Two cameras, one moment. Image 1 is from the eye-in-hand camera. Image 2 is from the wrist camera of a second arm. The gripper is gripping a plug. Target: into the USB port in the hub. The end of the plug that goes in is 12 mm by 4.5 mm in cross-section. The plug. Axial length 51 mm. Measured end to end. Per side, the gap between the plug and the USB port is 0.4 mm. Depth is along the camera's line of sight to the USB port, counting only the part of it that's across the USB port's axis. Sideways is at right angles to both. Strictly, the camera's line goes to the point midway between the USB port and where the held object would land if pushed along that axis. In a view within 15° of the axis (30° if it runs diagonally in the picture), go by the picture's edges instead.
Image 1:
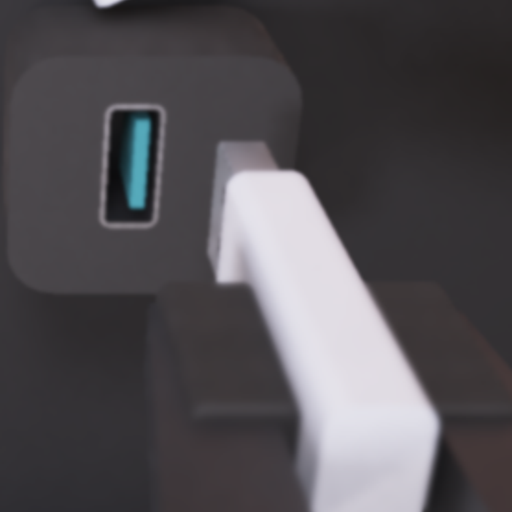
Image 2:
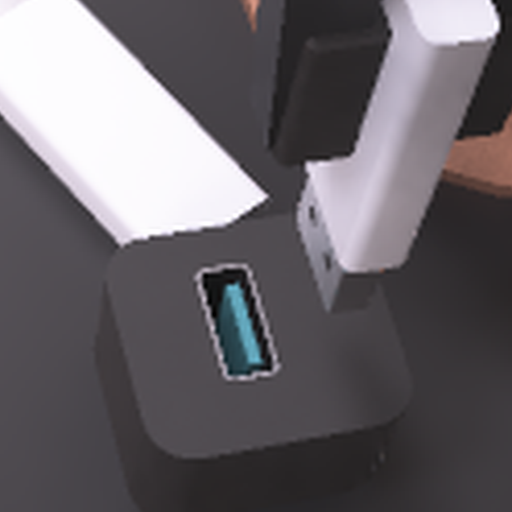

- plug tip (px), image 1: [235, 198]
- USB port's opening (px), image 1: [131, 167]
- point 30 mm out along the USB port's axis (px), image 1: [169, 304]
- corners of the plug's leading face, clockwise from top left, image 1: [218, 140], [265, 140], [252, 254], [207, 254]
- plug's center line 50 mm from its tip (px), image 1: [364, 504]
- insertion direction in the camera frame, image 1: [0.00, -0.48, 0.88]
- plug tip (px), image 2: [331, 262]
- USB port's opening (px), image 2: [237, 321]
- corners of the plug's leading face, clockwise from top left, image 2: [295, 216], [335, 209], [368, 309], [327, 316]
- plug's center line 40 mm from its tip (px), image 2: [409, 37]
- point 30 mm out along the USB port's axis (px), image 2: [279, 172]
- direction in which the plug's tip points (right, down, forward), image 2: [-0.01, 0.42, 0.91]
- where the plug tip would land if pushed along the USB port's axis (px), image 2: [317, 303]
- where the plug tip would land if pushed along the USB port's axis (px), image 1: [220, 163]
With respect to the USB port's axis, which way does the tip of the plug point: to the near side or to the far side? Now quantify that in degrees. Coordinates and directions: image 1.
0.0 deg
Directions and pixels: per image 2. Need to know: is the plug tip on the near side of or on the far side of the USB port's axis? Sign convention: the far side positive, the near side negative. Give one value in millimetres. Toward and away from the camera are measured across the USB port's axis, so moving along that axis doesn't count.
5.1
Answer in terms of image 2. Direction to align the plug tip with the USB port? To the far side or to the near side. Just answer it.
near side
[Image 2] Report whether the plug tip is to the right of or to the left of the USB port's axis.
right
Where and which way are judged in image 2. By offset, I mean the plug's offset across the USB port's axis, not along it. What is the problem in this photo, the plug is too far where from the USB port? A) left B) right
B
